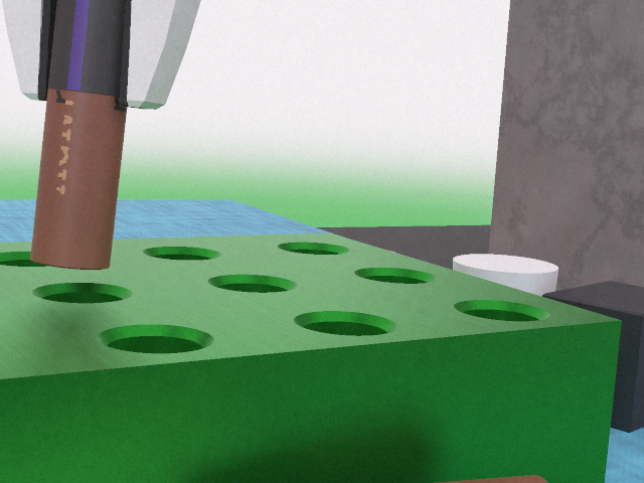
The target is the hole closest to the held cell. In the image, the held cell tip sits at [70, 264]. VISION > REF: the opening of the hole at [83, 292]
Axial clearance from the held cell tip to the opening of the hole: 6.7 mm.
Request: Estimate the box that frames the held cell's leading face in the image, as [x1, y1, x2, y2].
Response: [30, 258, 109, 270]

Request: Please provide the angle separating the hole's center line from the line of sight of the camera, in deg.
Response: 77.9 degrees

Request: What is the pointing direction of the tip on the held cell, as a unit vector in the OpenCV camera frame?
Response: [-0.12, 0.99, 0.07]

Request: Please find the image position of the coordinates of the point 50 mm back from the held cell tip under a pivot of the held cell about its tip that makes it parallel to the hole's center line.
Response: [75, 48]

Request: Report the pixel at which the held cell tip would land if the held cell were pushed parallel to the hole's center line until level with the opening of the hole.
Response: [69, 292]

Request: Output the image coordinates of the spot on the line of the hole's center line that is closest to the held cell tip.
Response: [83, 264]

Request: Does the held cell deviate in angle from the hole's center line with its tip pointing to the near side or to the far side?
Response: Near side

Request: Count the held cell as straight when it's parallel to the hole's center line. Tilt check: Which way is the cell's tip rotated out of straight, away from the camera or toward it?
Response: The tip is rotated 4.0° toward the camera.

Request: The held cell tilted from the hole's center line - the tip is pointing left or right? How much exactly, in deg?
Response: Left, 4.5 degrees

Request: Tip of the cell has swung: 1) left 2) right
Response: 1

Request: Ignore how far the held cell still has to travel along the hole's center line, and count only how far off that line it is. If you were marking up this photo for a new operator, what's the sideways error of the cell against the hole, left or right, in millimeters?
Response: Left, 3.1 mm

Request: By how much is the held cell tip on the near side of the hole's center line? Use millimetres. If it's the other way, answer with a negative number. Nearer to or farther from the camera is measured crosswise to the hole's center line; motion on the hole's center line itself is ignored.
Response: 0.0

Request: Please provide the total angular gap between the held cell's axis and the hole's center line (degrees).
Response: 6.0 degrees
